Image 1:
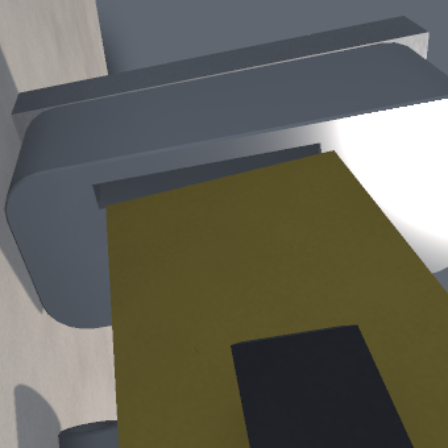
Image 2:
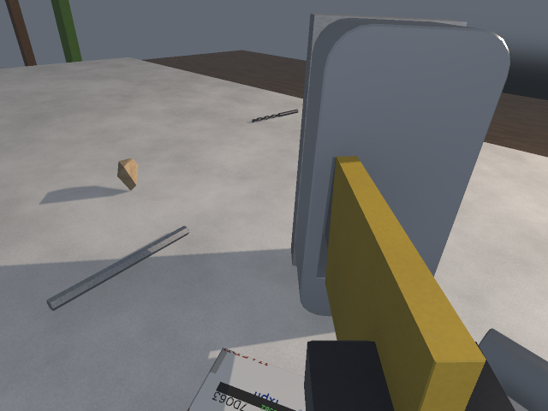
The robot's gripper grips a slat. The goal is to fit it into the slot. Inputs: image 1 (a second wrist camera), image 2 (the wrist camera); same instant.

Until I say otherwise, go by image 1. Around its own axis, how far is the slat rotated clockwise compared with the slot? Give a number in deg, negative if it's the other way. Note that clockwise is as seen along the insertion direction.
-2.4

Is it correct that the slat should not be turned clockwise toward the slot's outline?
No

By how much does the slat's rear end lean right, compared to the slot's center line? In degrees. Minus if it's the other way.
2.7

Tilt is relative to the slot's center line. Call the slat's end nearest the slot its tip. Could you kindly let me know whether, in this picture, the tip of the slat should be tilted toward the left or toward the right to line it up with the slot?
The tip should be tilted toward the right.

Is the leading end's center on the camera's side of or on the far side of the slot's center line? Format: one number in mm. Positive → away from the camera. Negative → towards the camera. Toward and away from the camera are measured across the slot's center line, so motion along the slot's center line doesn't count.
1.1

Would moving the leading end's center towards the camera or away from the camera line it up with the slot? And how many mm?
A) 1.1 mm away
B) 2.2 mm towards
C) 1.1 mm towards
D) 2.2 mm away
C

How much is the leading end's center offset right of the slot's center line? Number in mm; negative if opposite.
2.3

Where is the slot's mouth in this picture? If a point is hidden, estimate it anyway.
(205, 178)

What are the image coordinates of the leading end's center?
(220, 189)

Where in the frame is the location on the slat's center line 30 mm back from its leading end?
(258, 289)

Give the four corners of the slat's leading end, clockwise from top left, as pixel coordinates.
(105, 205), (333, 149), (334, 174), (113, 227)

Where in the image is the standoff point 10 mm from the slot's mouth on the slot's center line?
(212, 204)

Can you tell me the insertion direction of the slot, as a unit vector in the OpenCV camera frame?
[-0.03, -0.54, 0.84]

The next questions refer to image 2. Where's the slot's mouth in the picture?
(334, 224)

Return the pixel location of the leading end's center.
(339, 225)

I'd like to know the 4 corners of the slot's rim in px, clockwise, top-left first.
(333, 157), (355, 158), (334, 278), (316, 277)

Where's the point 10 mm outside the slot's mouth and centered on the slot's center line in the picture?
(338, 241)

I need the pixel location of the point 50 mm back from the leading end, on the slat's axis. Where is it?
(381, 350)

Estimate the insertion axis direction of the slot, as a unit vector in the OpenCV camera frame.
[-0.01, -0.51, 0.86]

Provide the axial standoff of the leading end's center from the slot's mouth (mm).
4.2 mm

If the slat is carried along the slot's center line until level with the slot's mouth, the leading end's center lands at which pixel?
(337, 218)

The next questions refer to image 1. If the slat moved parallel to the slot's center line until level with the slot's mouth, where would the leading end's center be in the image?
(217, 179)
